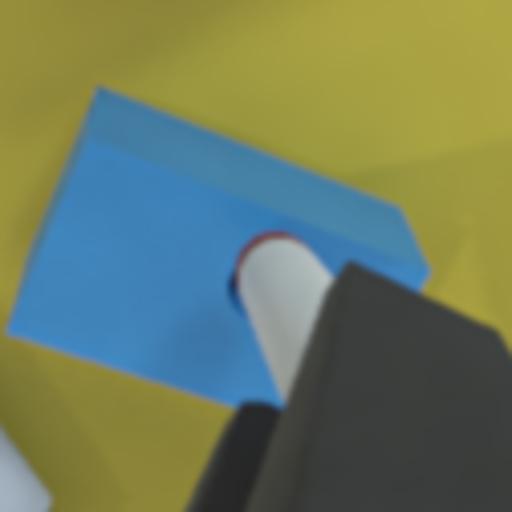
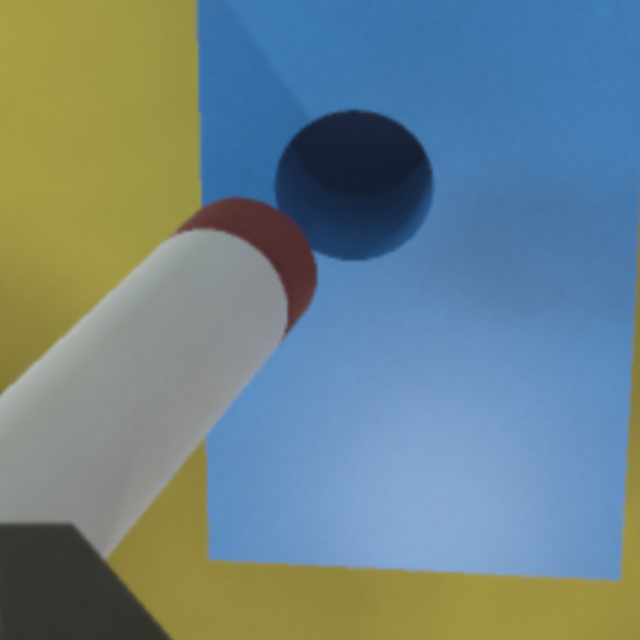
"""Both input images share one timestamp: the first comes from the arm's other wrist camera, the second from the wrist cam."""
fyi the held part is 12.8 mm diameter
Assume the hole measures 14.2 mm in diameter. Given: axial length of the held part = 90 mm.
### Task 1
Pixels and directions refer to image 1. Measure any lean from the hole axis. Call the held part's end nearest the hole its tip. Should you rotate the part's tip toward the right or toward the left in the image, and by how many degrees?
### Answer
Toward the right, 4°
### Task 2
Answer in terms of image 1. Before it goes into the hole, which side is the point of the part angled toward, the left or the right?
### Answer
It's angled toward the left.
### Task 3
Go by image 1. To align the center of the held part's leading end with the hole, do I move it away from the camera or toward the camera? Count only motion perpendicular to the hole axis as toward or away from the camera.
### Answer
away
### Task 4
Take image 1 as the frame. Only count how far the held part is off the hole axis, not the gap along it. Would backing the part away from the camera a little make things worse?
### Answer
No
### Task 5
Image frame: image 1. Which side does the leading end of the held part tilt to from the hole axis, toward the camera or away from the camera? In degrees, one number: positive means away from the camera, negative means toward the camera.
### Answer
14
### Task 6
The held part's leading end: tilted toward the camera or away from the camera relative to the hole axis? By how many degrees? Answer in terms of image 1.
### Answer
14° away
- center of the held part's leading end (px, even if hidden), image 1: (273, 269)
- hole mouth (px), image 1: (268, 288)
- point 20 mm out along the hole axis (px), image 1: (278, 345)
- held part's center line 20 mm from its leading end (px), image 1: (289, 295)
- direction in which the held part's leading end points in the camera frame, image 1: [-0.18, -0.16, 0.97]
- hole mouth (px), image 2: (353, 186)
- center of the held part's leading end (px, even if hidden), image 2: (248, 263)
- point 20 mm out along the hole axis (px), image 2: (345, 249)
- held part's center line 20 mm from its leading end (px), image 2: (163, 354)
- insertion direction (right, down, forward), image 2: [0.24, -0.31, 0.92]
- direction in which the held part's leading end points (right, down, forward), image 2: [0.47, -0.37, 0.80]
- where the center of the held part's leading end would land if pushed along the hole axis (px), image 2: (259, 227)
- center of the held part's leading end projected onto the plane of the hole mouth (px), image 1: (268, 239)
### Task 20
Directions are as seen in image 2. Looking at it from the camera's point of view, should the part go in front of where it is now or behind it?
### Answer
front
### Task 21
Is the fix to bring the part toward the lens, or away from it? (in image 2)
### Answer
Toward the lens, 5.5 mm.
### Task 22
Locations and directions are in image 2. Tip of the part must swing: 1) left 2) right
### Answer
1
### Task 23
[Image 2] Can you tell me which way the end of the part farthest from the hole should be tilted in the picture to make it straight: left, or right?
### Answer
Right
